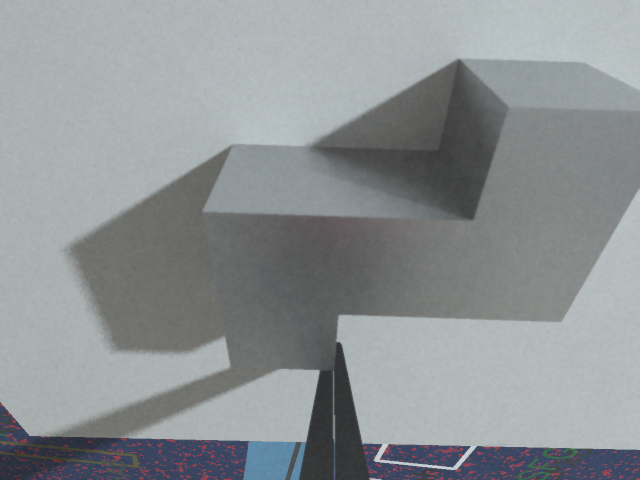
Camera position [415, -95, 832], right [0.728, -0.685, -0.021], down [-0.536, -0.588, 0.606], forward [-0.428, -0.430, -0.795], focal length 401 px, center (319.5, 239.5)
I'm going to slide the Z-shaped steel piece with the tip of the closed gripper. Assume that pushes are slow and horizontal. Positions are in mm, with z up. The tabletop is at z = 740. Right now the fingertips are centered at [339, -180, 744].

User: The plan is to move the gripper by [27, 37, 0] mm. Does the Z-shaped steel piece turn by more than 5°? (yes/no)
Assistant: yes
